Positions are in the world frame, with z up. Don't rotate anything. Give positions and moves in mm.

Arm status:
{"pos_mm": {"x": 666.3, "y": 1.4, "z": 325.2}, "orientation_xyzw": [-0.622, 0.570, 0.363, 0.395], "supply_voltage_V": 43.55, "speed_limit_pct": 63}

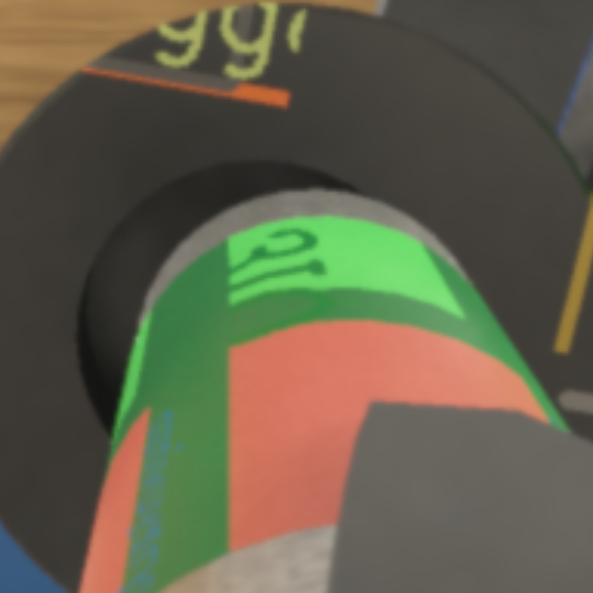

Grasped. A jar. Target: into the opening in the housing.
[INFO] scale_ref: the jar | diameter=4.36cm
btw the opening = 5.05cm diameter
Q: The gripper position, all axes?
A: {"x": 666.3, "y": 1.4, "z": 325.2}
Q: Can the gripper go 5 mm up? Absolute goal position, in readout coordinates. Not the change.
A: {"x": 666.3, "y": 1.4, "z": 330.2}
